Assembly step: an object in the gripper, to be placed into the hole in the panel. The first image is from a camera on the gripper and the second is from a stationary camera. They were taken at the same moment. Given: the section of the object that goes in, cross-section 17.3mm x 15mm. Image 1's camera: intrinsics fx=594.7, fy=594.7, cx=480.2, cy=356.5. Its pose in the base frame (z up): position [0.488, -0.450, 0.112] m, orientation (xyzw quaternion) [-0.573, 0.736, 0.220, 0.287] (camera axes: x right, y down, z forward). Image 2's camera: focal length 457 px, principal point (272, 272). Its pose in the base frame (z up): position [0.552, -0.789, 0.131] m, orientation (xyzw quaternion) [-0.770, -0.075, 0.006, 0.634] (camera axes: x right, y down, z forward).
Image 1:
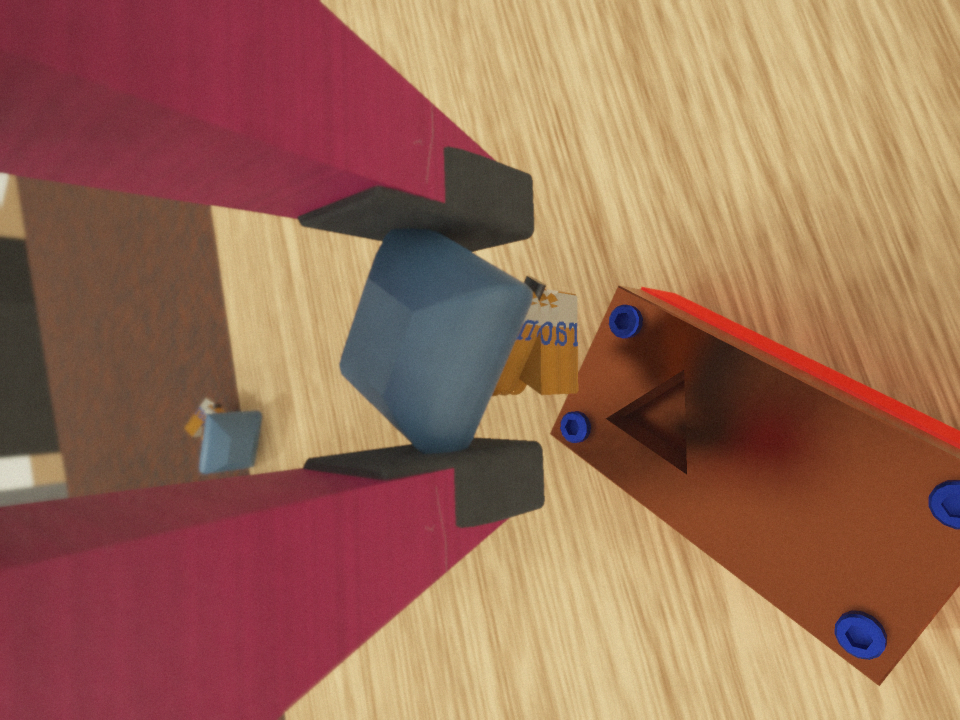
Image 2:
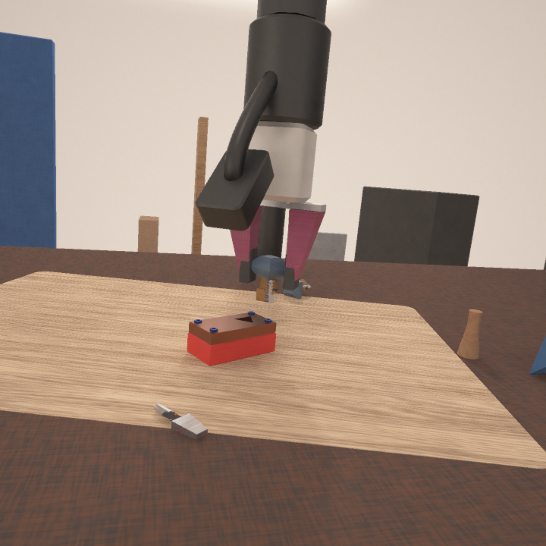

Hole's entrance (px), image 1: (657, 420)
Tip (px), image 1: (555, 344)
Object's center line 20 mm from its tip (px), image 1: (481, 341)
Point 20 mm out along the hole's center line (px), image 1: (602, 429)
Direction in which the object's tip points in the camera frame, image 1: [0.67, 0.01, 0.74]
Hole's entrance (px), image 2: (245, 319)
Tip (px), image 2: (266, 300)
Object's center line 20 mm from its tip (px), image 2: (268, 279)
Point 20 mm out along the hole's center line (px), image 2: (247, 297)
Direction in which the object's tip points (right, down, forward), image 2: [-0.09, 0.97, 0.20]
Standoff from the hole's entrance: 17.5 mm
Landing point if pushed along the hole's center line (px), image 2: (265, 319)
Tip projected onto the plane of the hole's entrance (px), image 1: (605, 346)

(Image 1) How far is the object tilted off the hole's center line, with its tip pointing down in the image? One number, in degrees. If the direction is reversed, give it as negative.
0

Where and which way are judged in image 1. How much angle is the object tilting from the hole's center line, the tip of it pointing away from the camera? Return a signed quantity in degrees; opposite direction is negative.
0

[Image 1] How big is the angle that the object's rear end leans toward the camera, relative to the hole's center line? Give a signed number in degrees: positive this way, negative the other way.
0

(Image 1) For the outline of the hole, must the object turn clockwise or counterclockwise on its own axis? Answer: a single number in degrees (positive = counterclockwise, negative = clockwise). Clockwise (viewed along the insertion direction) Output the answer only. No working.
1

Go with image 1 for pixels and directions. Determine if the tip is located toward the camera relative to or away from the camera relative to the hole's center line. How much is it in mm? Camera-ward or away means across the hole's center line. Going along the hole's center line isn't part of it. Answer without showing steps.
10.1 mm away

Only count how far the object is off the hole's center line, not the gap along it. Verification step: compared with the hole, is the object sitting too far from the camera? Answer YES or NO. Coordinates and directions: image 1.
YES
